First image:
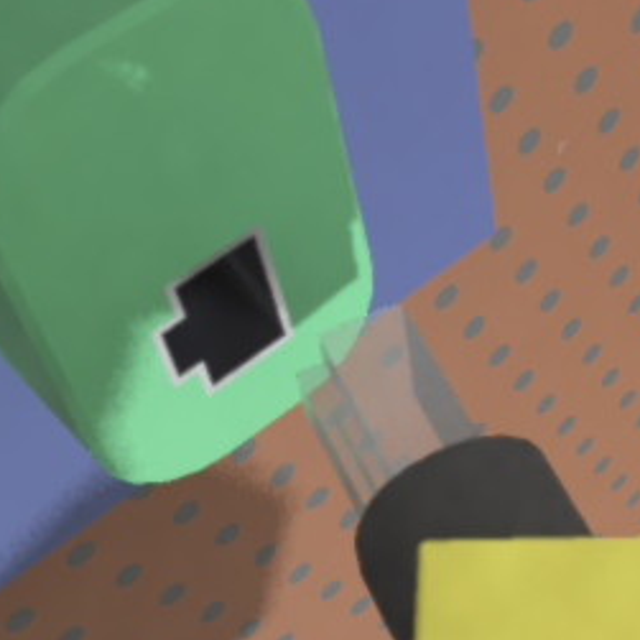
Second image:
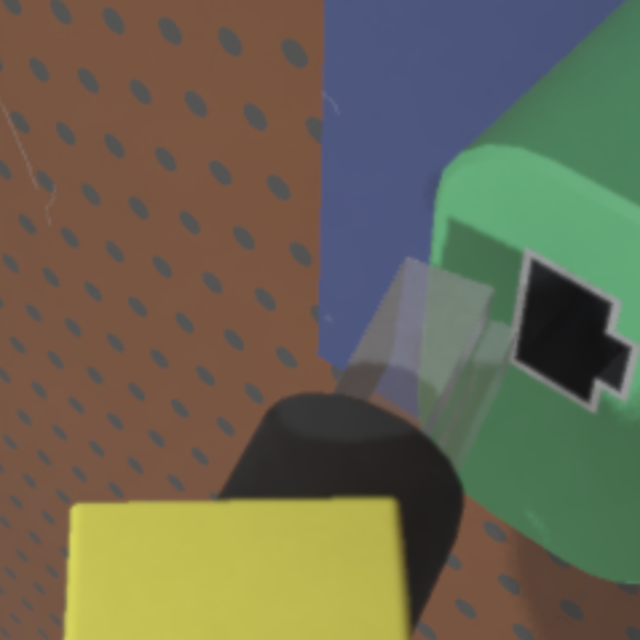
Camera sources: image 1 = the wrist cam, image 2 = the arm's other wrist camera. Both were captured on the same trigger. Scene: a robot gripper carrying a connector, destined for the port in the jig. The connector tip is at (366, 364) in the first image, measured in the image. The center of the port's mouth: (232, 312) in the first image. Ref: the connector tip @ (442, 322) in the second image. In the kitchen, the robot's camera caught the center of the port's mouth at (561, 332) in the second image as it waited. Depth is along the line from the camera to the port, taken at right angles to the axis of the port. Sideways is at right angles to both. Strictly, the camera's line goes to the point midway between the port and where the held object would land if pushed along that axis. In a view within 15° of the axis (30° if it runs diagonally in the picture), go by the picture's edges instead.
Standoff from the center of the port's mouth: 7.9 mm
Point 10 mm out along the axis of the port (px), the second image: (483, 414)
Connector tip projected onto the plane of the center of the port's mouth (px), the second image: (505, 259)
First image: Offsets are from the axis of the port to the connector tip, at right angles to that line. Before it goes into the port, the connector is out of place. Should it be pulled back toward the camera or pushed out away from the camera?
Pulled back
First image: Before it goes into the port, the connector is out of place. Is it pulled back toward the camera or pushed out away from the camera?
Pushed out
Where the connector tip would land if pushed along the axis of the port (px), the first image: (303, 304)
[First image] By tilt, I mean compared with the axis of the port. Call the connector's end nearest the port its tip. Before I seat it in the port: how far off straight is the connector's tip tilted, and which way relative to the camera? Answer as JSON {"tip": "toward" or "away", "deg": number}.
{"tip": "away", "deg": 4.8}
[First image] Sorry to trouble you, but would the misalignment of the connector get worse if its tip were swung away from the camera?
Yes
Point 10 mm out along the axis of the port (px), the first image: (314, 391)
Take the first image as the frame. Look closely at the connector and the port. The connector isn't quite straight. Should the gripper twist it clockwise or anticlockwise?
anticlockwise
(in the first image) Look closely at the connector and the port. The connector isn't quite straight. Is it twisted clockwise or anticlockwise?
clockwise
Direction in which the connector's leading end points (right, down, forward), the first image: [-0.46, -0.74, 0.49]
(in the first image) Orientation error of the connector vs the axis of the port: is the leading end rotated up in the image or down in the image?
Up
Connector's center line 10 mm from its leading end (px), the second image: (390, 422)
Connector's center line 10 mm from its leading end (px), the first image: (421, 462)
